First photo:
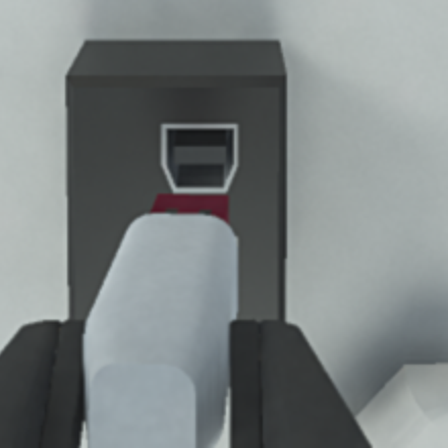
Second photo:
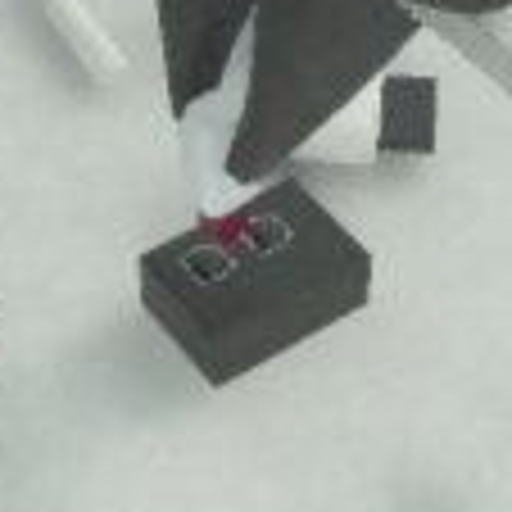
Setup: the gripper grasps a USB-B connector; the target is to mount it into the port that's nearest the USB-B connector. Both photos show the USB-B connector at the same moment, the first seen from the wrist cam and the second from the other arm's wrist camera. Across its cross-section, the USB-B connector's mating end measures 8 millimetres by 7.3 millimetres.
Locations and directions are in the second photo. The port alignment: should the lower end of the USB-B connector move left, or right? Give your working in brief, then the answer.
Tip at (225, 226), port at (208, 263)
Gap along the axis ≈ 9.0 mm
Pushed straight in, it lands at (225, 256)
Its miss has a component of 17.4 px right
Scale that way ≈ 5.02 px/mm
Offset = 17.4 / 5.02 = 3.5 mm
Answer: left
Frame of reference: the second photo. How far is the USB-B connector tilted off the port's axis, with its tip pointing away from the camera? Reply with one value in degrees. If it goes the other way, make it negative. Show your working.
If it were straight, the USB-B connector would be seen about 42° from end-on
It's seen about 36° from end-on
Its back end leans 42 - 36 = 6° closer to the camera, so its tip points farther from the camera
Answer: 6
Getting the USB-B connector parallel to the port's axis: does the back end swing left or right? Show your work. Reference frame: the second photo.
Tip at (225, 226)
30 mm back along its center line: (214, 129)
If it were straight, that would be at (223, 115)
The difference has a component of 9.2 px left
At about 5.53 px/mm, that's 9.2 / 5.53 = 1.7 mm
Its back end leans asin(1.7 / 30) = 3° that way, so its tip points right
Answer: right
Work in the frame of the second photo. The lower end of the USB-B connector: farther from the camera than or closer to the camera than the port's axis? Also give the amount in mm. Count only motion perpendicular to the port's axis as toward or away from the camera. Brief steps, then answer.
The second photo: tip at (225, 226), port at (208, 263)
The first photo: tip at (193, 226), port at (199, 158)
Let g be the gap along the axis, d the offset away from the second photo's camera, and s the offset to the right in the second photo
s ≈ 3.5 mm
In the second photo it looks 7.2 mm out along the axis: 0.66 g + 0.76 d - 0.01 s = 7.2
In the first photo it looks -0.2 mm across the axis (right is positive): 0.87 d - 0.5 s = -0.2
Solving: g = 8.9 mm, d = 1.8 mm
Answer: 1.8 mm farther
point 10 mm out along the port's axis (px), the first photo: (197, 197)
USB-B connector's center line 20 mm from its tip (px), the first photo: (170, 315)
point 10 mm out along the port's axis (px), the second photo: (207, 230)
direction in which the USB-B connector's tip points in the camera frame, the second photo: [0.06, 0.58, 0.81]
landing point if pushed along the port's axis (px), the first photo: (196, 189)
